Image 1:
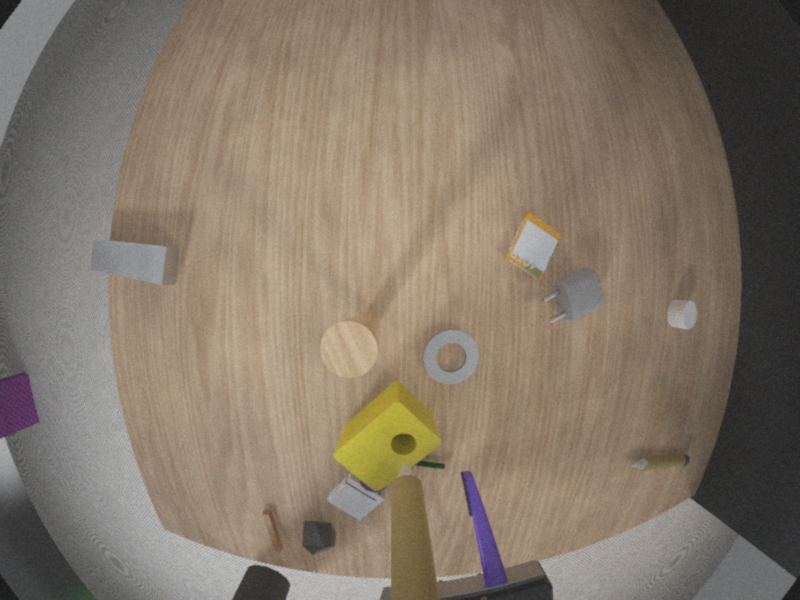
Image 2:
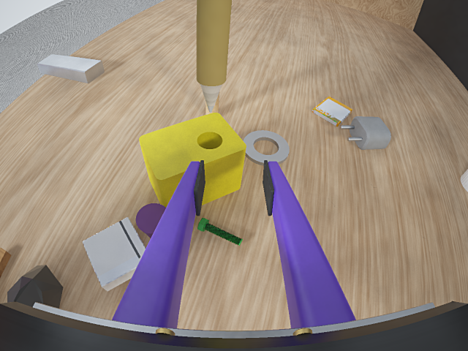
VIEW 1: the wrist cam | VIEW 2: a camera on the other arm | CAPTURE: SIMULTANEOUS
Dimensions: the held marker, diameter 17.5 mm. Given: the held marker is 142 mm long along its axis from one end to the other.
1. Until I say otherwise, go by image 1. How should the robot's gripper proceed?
It's lined up and straight, so push it straight in.
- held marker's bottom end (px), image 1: (405, 463)
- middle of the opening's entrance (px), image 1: (403, 444)
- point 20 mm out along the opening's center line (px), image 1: (404, 459)
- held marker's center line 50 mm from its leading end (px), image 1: (409, 516)
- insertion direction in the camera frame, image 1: [-0.02, -0.05, 1.00]
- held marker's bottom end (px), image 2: (210, 111)
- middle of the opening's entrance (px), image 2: (209, 140)
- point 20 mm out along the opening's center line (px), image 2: (210, 118)
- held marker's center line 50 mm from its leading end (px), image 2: (212, 39)
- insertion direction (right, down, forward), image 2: [-0.07, 0.64, 0.77]
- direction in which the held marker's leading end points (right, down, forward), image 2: [-0.07, 0.63, 0.77]
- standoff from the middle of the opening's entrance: 25 mm
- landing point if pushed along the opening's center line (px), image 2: (210, 140)
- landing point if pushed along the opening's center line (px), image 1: (404, 444)
